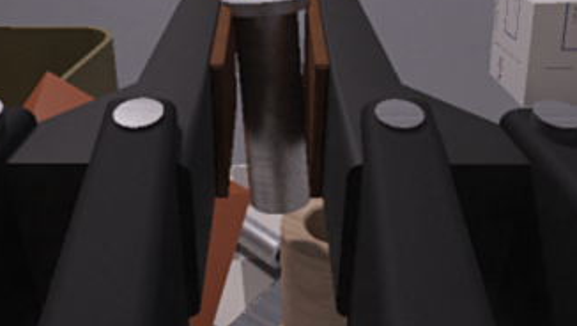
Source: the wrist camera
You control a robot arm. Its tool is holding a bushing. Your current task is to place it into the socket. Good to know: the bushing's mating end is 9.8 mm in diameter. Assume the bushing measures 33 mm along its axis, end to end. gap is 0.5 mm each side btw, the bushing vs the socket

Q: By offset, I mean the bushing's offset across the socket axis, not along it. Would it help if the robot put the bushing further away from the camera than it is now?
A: Yes

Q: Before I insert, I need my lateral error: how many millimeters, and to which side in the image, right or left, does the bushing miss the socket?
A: 9.2 mm, left

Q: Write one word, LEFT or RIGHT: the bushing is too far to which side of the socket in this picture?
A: LEFT

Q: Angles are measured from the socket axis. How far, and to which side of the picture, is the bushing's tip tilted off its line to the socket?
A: 3° to the right

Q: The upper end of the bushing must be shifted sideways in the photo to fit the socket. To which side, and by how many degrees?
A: Right, 3°

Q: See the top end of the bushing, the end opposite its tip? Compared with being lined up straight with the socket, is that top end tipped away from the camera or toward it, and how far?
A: Away from the camera, 6 degrees.
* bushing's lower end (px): (280,199)
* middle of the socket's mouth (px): (335,222)
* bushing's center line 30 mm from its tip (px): (265,15)
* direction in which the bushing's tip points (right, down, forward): [0.07, 0.98, 0.19]
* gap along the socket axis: 9.0 mm
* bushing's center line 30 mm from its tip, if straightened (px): (275,19)
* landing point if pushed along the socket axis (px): (281,246)
